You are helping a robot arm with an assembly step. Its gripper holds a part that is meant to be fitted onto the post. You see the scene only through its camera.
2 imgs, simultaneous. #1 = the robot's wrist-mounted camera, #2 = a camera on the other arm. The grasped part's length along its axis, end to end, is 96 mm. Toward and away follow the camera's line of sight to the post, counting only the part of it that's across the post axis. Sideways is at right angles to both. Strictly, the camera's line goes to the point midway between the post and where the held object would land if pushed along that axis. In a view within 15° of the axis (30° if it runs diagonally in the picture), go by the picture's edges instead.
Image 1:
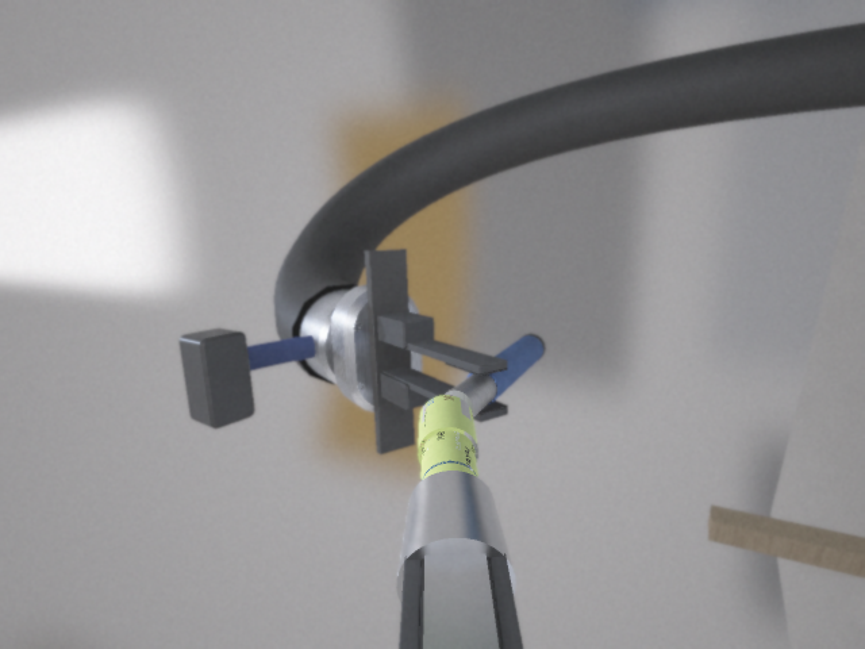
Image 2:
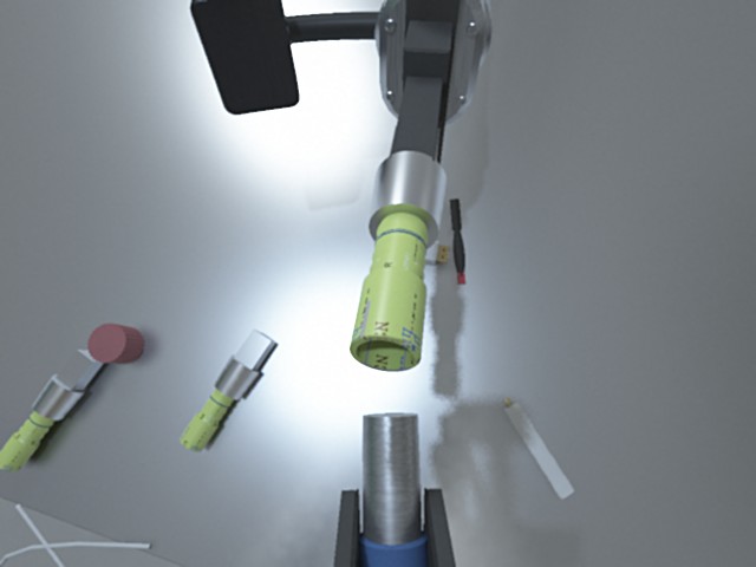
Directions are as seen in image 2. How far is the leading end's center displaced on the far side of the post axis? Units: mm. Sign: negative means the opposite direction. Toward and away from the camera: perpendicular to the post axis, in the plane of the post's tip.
+2.2

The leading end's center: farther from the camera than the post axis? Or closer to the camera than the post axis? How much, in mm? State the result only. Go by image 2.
farther, 2.2 mm

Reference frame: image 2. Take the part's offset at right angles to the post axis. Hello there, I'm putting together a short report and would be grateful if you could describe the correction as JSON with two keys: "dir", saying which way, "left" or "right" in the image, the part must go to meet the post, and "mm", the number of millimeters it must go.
{"dir": "right", "mm": 1.1}

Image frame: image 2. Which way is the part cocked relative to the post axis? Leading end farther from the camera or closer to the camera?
closer

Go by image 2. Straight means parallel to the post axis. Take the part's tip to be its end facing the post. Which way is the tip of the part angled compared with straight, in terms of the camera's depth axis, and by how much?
Toward the camera, 26°

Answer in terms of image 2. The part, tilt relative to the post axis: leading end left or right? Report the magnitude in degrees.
left, 8°

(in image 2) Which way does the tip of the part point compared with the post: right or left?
Left

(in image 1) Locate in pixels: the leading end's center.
x=446, y=418

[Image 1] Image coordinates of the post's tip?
x=456, y=407

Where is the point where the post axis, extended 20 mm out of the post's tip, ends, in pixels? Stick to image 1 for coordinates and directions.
x=433, y=426

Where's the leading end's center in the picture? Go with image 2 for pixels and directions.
x=384, y=355

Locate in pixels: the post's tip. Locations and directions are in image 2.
x=390, y=414

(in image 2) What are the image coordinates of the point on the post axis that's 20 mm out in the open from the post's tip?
x=388, y=332

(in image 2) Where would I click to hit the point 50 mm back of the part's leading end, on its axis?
x=404, y=221

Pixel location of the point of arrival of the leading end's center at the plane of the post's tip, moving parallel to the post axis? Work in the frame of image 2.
x=385, y=413

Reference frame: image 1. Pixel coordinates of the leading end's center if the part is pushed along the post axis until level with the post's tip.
x=462, y=405
